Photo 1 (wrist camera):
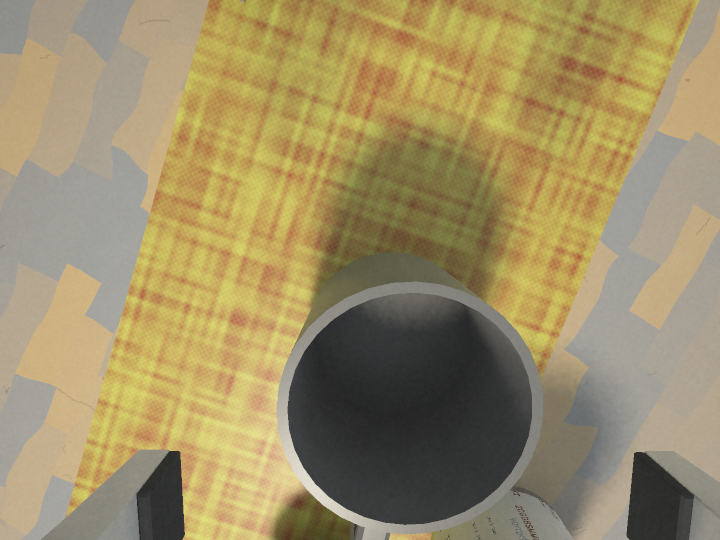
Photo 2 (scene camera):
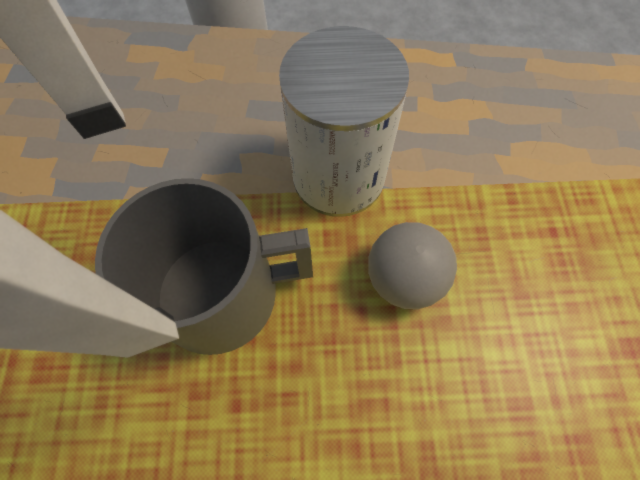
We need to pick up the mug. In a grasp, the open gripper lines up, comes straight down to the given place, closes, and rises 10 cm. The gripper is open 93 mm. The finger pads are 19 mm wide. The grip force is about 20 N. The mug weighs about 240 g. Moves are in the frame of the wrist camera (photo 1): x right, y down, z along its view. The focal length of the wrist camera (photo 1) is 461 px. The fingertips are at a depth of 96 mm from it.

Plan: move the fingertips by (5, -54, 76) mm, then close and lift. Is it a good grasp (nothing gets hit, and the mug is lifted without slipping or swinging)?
No.
